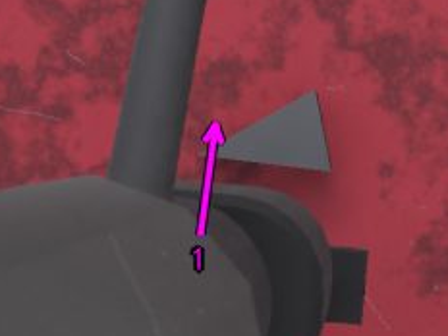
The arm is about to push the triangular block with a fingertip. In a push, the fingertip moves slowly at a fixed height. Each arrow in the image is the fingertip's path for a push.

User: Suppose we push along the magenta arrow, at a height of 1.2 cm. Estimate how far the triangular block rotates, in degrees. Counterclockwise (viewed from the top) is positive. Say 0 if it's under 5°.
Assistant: -35
